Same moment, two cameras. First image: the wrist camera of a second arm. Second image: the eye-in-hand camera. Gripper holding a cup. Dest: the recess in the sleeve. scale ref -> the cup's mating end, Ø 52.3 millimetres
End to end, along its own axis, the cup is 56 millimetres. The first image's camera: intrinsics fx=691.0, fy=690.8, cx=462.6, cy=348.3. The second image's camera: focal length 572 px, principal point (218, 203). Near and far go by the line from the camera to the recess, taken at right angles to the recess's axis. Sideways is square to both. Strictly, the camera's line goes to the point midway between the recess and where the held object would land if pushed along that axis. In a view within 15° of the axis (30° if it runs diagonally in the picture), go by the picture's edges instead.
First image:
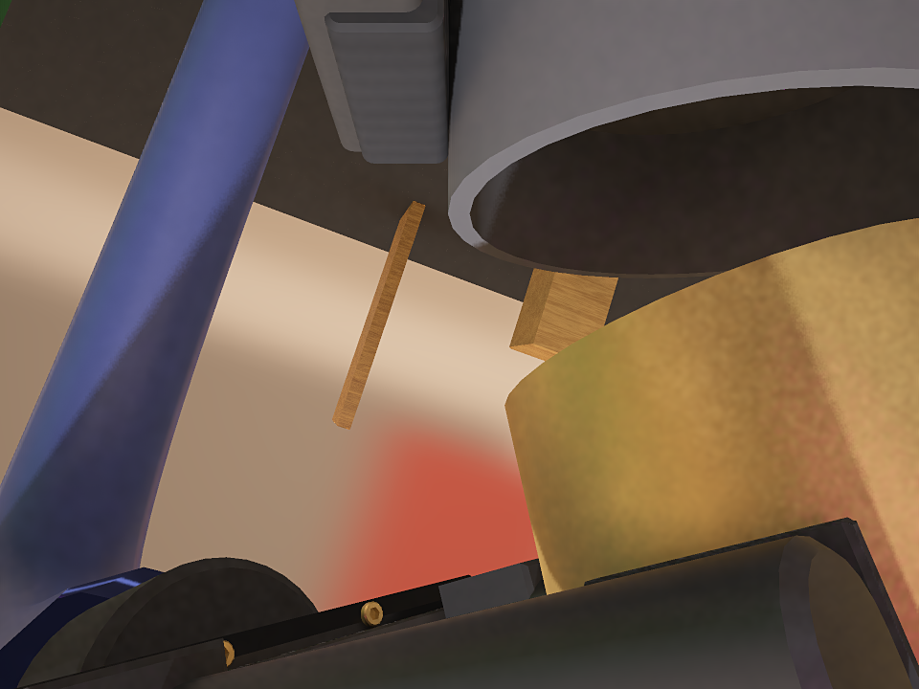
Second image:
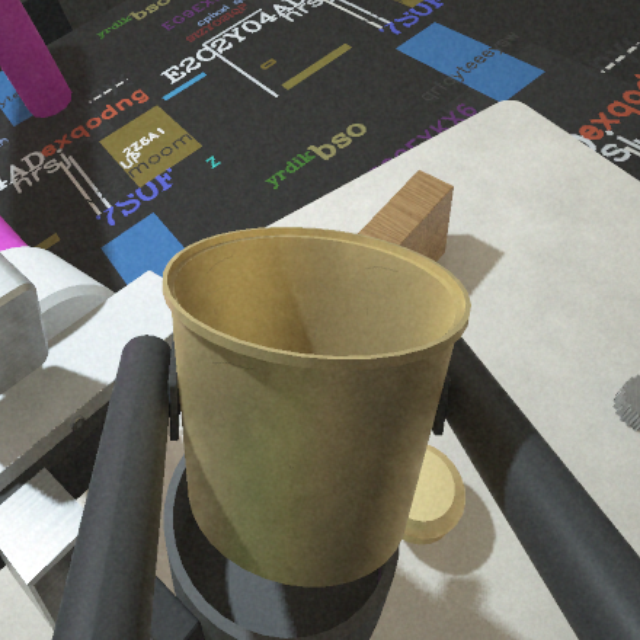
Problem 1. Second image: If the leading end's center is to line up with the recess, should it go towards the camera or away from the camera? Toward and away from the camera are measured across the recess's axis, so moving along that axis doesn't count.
away
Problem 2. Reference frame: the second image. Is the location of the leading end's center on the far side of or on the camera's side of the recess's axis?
camera's side
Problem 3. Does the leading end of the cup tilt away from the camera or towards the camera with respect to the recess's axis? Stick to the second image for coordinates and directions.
towards
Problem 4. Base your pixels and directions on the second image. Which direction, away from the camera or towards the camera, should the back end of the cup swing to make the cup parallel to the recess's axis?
towards
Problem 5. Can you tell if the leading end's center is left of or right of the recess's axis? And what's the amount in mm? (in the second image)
right, 3.5 mm
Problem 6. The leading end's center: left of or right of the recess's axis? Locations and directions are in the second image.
right
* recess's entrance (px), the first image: (718, 213)
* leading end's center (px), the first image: (723, 342)
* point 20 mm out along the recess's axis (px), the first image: (727, 391)
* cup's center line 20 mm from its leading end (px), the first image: (796, 515)
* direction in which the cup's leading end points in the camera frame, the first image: [-0.27, -0.91, 0.31]
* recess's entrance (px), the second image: (279, 509)
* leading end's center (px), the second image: (295, 487)
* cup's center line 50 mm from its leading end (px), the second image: (309, 302)
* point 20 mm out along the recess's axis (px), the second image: (282, 468)
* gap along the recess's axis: 14.2 mm
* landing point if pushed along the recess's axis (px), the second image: (292, 515)
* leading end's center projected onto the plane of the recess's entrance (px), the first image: (717, 223)
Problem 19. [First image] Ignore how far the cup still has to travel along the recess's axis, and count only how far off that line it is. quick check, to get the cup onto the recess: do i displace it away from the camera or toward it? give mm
toward the camera, 3.6 mm
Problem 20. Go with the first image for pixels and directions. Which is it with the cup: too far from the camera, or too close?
Too far from the camera, 3.6 mm.
